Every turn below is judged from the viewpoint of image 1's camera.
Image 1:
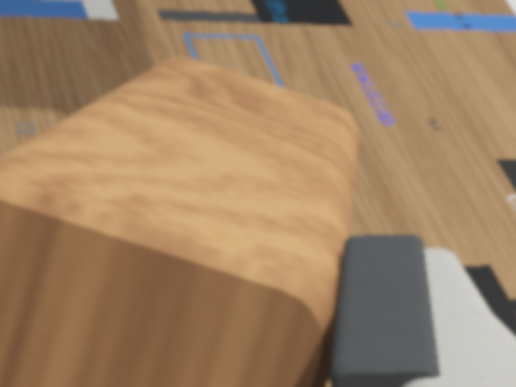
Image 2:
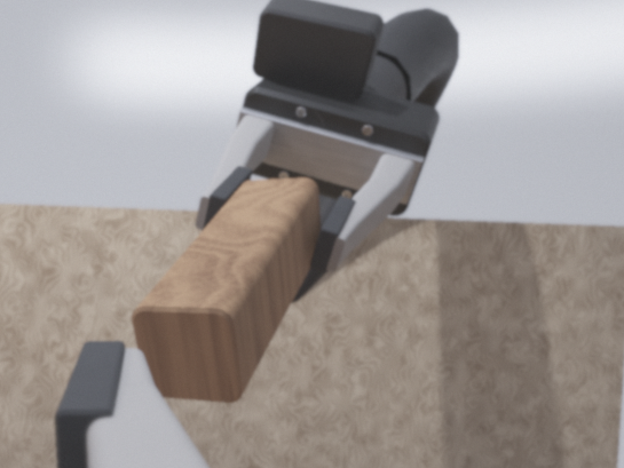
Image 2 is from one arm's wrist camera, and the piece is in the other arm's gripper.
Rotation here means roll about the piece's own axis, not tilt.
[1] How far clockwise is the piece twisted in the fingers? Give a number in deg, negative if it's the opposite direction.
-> 19
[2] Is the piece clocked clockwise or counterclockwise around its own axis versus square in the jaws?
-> clockwise
